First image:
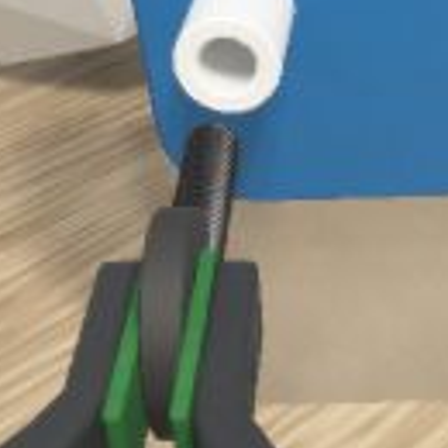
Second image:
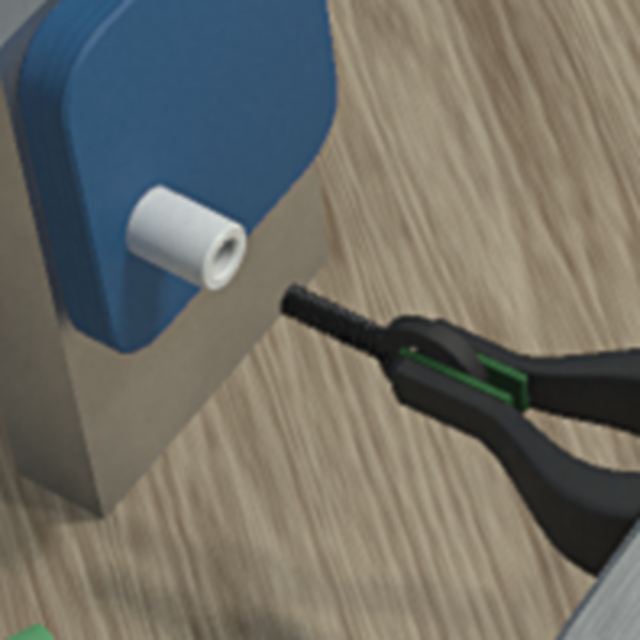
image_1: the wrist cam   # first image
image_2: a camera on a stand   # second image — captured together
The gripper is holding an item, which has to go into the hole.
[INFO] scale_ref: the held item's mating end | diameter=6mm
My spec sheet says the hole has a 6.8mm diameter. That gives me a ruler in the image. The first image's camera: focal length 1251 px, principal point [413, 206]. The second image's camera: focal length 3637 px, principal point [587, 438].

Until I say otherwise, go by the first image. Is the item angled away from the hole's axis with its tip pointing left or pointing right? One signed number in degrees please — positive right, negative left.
-3

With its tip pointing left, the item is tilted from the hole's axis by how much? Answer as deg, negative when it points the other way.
3

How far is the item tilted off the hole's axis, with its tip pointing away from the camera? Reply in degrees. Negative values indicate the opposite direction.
-1

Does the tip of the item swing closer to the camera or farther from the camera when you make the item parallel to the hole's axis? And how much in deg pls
Farther, 1°

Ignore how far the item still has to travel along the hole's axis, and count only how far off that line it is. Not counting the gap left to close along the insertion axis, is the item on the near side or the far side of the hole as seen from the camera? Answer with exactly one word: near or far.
far

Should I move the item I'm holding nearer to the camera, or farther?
I should move it nearer.

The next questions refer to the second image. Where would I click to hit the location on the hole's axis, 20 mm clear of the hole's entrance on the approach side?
[320, 306]

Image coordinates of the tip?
[287, 298]

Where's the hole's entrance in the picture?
[225, 258]

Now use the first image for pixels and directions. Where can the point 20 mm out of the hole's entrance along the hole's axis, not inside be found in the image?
[199, 158]

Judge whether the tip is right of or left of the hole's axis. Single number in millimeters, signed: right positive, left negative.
1.0

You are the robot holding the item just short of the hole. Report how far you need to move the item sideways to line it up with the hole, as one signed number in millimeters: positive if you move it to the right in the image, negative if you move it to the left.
-1.0 mm

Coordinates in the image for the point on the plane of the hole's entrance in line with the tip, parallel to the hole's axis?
[230, 87]

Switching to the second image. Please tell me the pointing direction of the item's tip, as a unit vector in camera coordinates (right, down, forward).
[-0.86, -0.41, 0.29]

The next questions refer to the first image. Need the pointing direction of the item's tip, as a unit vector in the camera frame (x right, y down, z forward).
[-0.02, -0.59, 0.81]

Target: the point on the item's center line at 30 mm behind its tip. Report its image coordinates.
[178, 331]

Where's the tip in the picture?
[213, 144]

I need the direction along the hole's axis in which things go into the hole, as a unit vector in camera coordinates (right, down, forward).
[0.02, -0.56, 0.83]

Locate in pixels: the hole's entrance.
[226, 67]

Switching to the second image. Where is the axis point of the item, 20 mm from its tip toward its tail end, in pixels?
[386, 346]

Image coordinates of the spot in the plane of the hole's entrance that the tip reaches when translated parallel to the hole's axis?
[227, 268]
